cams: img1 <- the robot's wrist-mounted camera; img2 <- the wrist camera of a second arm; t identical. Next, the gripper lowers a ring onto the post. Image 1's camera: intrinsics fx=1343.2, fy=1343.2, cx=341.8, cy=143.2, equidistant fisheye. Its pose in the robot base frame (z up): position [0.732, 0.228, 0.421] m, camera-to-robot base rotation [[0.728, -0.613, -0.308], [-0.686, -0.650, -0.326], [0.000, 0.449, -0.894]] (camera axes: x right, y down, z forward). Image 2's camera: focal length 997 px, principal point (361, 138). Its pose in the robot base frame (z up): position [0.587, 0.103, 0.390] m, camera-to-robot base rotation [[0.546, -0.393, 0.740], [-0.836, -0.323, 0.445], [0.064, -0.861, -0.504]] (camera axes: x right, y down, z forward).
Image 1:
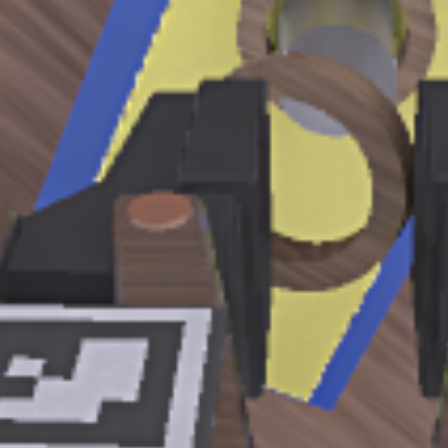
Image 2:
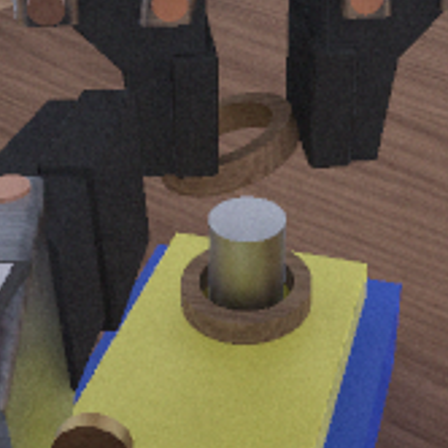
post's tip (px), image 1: (336, 81)
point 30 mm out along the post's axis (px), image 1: (334, 228)

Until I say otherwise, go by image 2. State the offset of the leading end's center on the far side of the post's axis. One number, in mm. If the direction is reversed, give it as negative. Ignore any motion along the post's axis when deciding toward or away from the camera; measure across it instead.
-2.7

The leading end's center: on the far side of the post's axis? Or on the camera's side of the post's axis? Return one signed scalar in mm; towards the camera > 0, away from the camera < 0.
2.7
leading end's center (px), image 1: (305, 164)
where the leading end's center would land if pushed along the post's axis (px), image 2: (231, 228)

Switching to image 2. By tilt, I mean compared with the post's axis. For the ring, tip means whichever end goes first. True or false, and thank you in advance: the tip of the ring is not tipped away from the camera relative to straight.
True
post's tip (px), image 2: (247, 218)

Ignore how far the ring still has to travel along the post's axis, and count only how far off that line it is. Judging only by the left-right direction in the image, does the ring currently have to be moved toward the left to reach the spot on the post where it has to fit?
No

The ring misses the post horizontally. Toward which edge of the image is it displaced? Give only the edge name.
left
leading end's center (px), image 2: (231, 155)
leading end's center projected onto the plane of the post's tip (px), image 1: (308, 102)

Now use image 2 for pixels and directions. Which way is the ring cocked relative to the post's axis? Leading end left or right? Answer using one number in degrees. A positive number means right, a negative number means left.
19
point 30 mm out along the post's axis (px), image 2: (248, 53)

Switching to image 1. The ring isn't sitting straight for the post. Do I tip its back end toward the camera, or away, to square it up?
Away

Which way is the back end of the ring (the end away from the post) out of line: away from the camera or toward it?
Toward it
